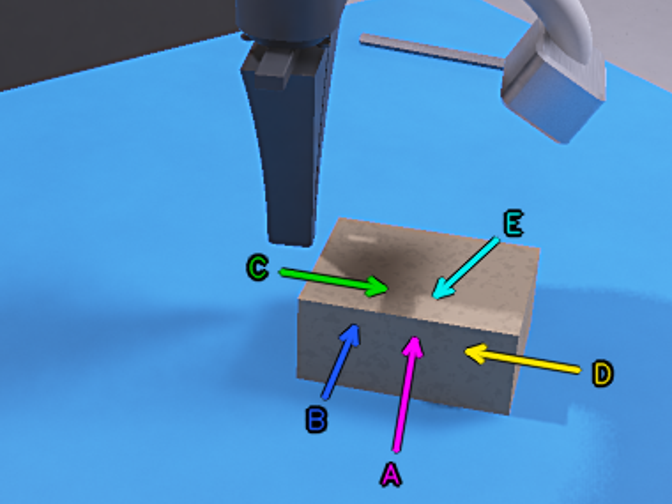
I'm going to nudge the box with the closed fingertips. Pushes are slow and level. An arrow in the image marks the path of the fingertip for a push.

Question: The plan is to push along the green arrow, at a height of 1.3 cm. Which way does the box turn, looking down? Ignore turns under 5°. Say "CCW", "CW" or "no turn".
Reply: CW
